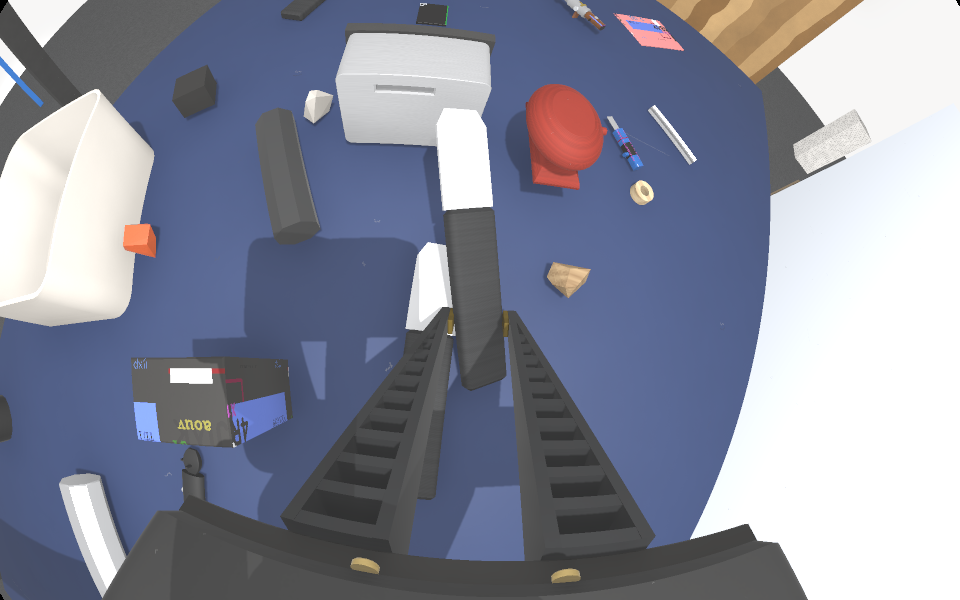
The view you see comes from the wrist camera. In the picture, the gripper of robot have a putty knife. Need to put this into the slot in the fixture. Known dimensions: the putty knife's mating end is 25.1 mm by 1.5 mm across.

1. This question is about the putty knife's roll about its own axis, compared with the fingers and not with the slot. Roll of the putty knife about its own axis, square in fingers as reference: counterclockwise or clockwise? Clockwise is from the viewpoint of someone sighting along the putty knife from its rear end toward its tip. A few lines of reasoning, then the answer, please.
Across its tip, its midline runs from (443, 108) to (475, 110)
Square in the fingers, that would run from (441, 111) to (478, 107)
So it's rolled about 32° clockwise
Answer: Clockwise
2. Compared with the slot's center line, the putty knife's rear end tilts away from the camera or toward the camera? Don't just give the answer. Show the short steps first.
If it were straight, the putty knife would be seen about 49° from end-on
It's seen about 73° from end-on
Its rear end leans 73 - 49 = 24° away from the camera, so its tip points toward the camera
Answer: Away
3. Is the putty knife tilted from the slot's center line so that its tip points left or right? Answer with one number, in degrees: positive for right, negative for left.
-8
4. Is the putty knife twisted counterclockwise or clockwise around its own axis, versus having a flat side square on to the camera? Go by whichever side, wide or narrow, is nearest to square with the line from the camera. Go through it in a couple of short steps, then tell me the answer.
Across its tip, its midline runs from (443, 108) to (475, 110)
Square to the camera, that would run from (441, 111) to (478, 107)
So it's rolled about 30° clockwise
Answer: Clockwise
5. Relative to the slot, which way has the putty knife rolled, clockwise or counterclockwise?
Clockwise
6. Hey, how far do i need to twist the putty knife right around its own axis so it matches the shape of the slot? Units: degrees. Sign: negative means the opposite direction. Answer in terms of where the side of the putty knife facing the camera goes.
-18
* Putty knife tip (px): (460, 109)
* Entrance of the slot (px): (404, 89)
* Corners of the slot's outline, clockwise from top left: (375, 85), (434, 89), (433, 94), (375, 91)
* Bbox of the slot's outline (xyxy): [375, 85, 434, 94]
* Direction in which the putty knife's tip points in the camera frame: [-0.08, -0.96, -0.25]
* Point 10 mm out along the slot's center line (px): (402, 104)
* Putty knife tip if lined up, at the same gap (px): (401, 110)
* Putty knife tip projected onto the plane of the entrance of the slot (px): (460, 88)
